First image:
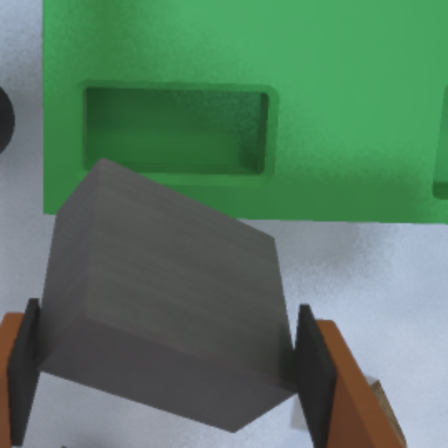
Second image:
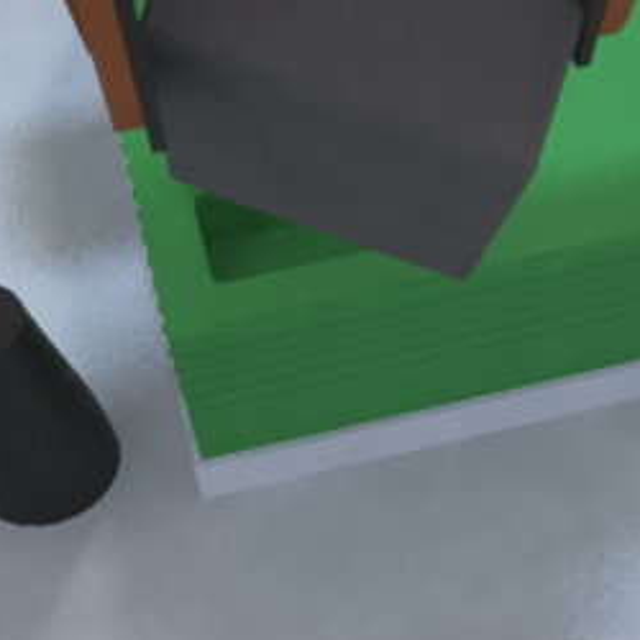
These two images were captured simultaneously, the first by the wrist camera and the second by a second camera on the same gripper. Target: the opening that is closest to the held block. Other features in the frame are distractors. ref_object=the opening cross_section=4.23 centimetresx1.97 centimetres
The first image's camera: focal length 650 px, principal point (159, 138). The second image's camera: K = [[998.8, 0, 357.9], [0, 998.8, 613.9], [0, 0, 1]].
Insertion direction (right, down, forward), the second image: [0.03, 0.44, 0.90]
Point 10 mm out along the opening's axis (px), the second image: (329, 146)
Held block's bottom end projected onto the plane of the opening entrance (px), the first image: (165, 196)
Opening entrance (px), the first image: (175, 134)
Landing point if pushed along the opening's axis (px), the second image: (345, 271)
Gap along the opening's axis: 18.4 mm
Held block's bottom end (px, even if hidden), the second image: (340, 166)

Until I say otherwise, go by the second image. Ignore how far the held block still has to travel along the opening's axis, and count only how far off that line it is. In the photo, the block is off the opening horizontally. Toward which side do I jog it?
The left side

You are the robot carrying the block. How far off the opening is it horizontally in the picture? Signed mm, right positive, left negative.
+1.3 mm
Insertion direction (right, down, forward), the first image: [-0.01, -0.21, 0.98]
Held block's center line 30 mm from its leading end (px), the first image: (168, 357)
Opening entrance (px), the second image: (332, 201)

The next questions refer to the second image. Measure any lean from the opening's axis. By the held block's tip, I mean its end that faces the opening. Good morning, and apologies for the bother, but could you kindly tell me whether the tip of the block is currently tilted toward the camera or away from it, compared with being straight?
Away

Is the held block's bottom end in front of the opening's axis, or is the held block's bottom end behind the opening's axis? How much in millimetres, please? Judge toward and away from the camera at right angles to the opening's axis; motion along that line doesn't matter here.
In front, 14.7 mm

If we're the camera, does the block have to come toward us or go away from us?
away from us
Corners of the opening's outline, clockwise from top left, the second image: (188, 186), (444, 133), (482, 217), (211, 275)

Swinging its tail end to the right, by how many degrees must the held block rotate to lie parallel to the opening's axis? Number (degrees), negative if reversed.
-6

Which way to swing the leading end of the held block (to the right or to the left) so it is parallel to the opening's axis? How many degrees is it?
Right, 6 deg

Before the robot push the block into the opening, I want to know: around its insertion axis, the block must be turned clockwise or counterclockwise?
Counterclockwise

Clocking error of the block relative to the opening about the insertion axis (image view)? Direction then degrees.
CW 31 deg
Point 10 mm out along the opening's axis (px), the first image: (176, 144)

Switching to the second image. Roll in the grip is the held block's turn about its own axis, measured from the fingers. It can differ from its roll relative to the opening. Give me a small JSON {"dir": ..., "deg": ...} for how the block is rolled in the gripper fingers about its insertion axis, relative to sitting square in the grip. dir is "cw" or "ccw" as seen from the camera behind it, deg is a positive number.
{"dir": "cw", "deg": 31}

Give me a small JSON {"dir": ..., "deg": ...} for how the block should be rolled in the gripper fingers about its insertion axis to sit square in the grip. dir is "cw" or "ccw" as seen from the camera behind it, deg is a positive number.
{"dir": "ccw", "deg": 31}
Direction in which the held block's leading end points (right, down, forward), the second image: [-0.09, -0.02, 1.00]
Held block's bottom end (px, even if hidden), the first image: (167, 223)

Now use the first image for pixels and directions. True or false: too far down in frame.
True
